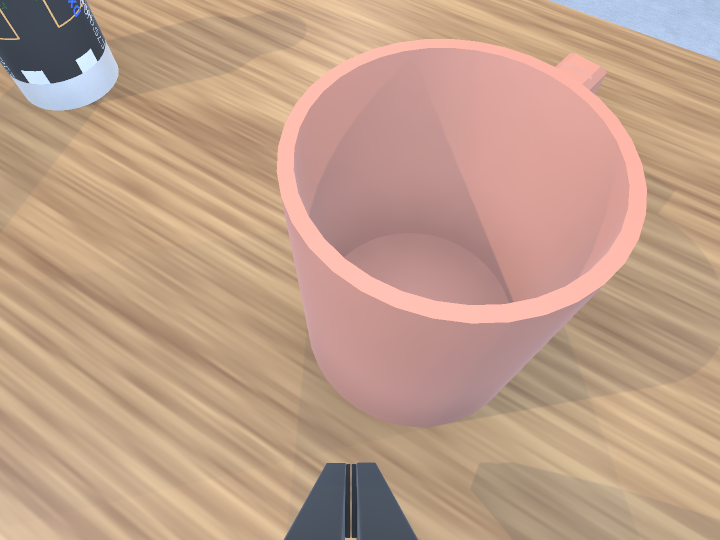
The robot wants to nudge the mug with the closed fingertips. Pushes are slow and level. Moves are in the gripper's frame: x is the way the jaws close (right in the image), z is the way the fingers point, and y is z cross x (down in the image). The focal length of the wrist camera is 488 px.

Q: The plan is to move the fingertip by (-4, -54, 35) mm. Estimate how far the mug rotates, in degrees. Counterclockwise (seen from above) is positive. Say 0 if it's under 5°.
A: -33

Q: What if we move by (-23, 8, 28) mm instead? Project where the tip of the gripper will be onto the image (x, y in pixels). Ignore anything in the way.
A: (265, 455)

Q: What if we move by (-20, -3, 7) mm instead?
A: (264, 451)

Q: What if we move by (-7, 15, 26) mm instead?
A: (324, 486)

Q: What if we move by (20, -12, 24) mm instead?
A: (427, 390)

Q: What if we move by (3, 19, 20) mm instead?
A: (362, 512)

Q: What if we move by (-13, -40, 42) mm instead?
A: (307, 276)

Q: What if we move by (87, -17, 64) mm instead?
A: (603, 338)
